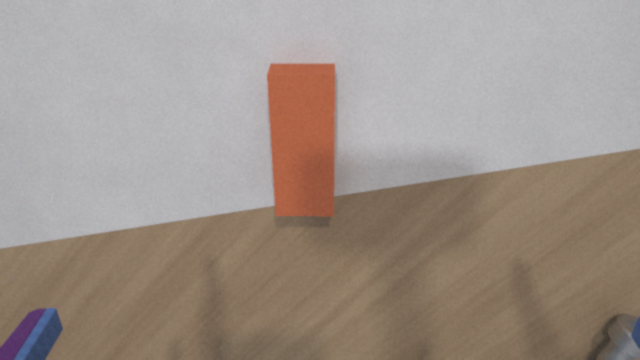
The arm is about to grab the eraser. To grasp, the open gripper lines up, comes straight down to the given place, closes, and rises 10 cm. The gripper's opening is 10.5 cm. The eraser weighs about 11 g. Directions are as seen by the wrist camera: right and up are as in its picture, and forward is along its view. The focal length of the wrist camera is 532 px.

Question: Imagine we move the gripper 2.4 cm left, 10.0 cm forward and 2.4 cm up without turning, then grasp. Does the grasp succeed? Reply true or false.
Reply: true
